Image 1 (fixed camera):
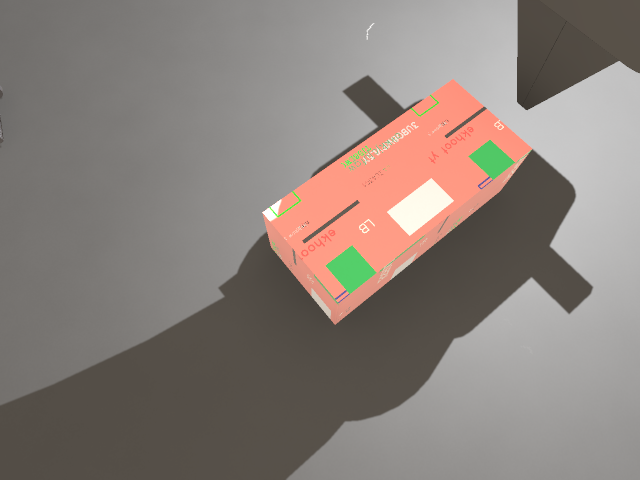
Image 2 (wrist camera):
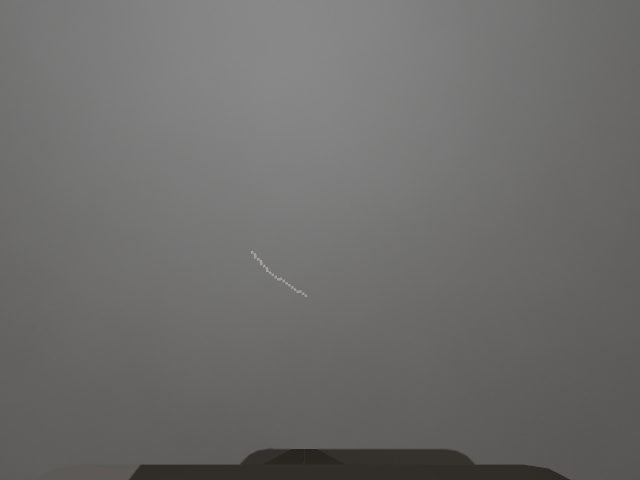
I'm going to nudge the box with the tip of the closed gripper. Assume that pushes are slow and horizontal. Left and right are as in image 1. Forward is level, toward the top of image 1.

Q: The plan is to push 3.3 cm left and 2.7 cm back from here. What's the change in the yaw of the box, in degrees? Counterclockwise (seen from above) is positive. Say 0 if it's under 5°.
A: 0
